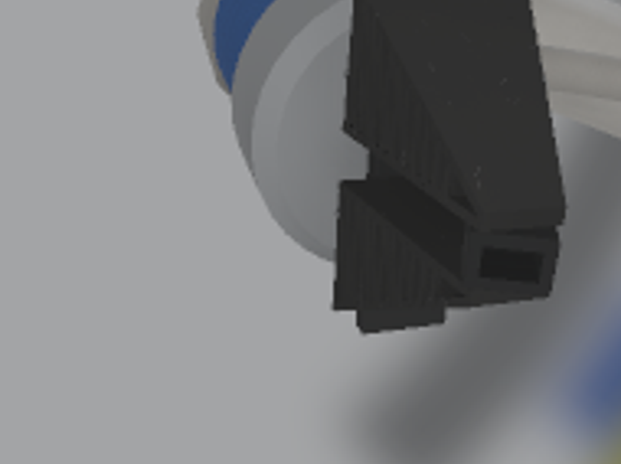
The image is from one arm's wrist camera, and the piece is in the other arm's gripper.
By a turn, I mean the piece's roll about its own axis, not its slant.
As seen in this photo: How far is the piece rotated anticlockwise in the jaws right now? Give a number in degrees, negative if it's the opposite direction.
0
